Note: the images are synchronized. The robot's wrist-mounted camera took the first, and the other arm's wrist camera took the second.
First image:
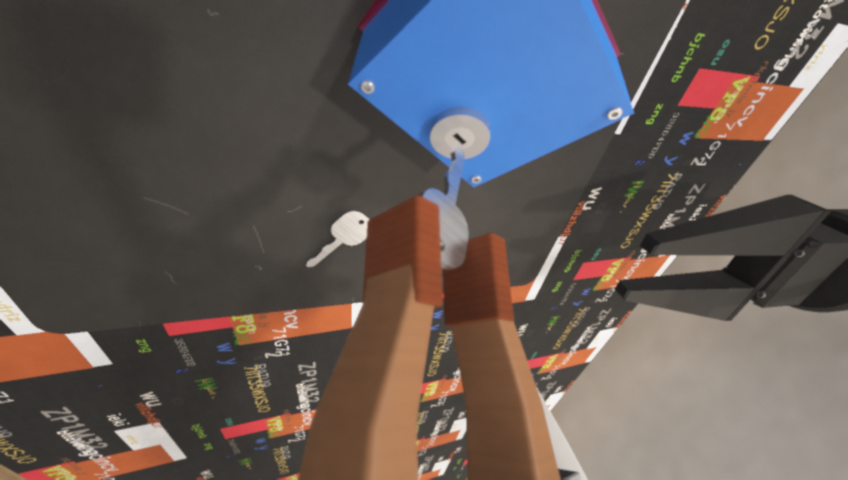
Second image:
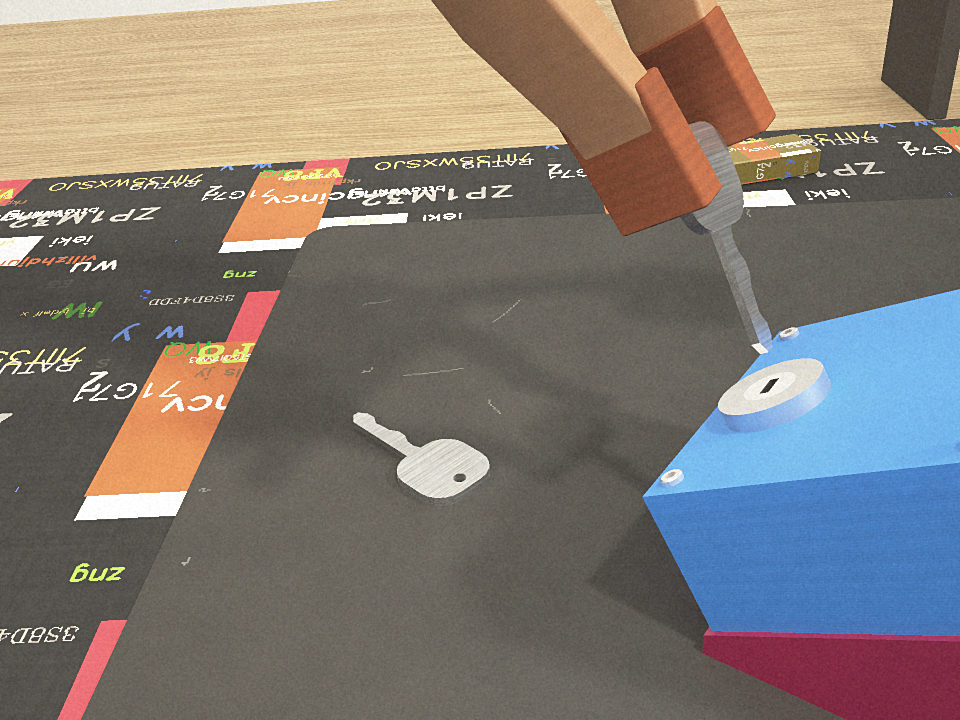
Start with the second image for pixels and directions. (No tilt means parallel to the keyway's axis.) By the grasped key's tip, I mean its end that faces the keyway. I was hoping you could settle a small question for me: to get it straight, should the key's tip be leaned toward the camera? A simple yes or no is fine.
No
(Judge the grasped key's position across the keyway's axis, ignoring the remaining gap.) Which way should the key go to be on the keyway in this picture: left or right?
left
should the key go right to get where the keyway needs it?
no
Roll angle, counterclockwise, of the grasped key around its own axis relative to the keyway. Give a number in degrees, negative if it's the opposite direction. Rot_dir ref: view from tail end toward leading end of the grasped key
0
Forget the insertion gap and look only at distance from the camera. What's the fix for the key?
Move it toward the camera.
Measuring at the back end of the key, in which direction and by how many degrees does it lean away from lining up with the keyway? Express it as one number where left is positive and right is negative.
-5°
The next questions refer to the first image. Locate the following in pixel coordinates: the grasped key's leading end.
(458, 147)
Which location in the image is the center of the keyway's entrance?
(459, 138)
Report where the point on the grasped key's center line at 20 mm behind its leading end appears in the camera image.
(451, 181)
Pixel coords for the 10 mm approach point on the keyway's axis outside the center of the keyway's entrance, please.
(458, 156)
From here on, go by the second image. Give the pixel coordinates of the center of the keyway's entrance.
(769, 386)
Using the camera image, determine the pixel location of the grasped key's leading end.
(766, 351)
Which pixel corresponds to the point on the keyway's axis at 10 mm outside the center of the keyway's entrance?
(751, 348)
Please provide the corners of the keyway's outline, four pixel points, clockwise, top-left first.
(770, 379), (779, 378), (768, 392), (758, 394)
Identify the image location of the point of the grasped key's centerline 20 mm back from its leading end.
(736, 270)
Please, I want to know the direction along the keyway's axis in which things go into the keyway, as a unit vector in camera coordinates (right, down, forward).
[0.47, 0.86, 0.20]
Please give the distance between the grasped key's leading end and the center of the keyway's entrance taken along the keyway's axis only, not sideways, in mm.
8
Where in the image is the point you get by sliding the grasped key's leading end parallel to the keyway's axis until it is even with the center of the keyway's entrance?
(779, 379)
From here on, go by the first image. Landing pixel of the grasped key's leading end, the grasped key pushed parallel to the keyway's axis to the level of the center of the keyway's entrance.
(459, 133)
